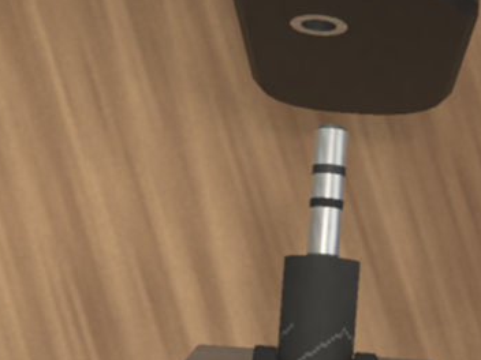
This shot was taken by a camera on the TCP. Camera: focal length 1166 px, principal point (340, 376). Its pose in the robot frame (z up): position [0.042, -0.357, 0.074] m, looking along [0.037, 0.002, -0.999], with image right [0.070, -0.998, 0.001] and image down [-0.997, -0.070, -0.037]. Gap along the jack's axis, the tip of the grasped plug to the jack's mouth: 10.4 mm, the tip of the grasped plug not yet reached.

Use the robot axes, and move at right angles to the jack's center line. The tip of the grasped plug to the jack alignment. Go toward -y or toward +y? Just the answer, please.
+y
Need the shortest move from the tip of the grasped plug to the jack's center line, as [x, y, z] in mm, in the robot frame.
[0.0, 2.1, 1.0]
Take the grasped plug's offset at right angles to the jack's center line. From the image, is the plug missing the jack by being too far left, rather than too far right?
No
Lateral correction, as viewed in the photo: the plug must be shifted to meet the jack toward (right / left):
Left
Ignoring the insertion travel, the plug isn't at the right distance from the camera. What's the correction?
Bring it closer to the camera.
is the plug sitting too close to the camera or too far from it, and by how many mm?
too far from the camera, 0.9 mm
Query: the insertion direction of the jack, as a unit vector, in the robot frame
[1.00, 0.00, 0.00]
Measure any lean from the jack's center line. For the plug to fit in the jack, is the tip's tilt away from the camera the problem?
No
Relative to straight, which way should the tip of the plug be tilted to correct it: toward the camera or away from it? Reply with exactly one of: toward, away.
away
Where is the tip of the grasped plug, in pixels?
(332, 126)
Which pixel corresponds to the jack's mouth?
(318, 25)
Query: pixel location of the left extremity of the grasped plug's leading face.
(320, 126)
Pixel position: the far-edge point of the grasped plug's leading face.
(331, 129)
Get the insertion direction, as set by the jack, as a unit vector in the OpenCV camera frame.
[0.07, -1.00, 0.04]
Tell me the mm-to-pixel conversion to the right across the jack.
9.6
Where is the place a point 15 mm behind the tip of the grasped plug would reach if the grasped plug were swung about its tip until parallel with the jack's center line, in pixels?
(322, 268)
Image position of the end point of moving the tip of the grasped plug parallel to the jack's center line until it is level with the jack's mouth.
(339, 29)
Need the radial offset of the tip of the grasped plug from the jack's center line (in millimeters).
2.3
